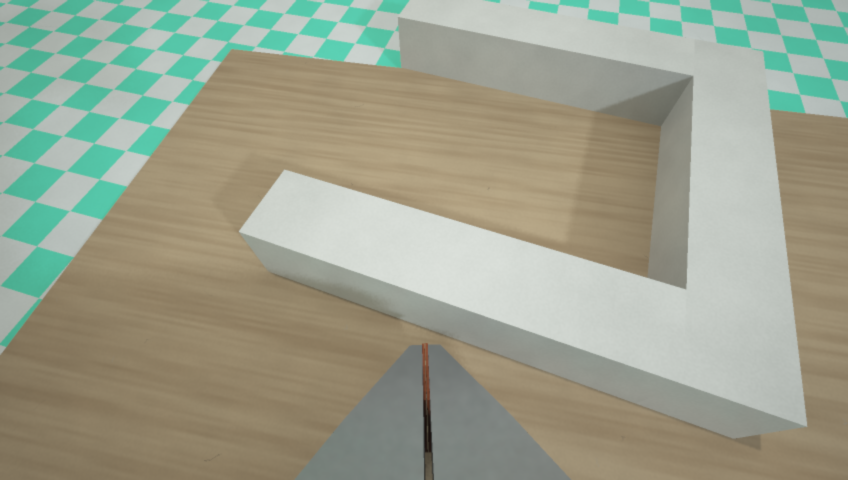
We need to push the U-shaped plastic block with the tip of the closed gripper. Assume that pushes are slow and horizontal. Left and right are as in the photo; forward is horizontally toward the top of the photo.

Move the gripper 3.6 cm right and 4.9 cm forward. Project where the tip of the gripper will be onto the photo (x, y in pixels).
(517, 236)

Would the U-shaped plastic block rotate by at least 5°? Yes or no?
No

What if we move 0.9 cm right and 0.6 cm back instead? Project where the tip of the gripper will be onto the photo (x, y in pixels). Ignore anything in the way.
(453, 387)

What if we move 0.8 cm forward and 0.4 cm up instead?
(425, 338)

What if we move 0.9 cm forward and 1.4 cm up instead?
(425, 324)

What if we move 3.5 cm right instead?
(533, 366)
